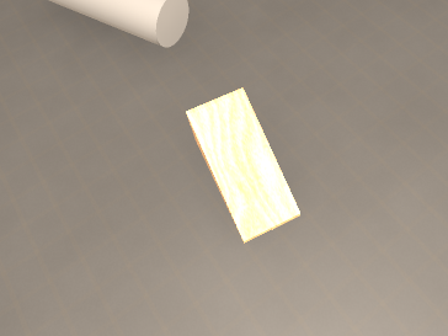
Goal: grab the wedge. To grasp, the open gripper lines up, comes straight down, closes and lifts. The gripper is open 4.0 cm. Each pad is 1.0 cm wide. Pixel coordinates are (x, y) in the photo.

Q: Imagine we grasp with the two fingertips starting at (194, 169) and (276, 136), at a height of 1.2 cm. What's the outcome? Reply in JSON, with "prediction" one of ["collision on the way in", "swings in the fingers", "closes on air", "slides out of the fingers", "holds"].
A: {"prediction": "holds"}
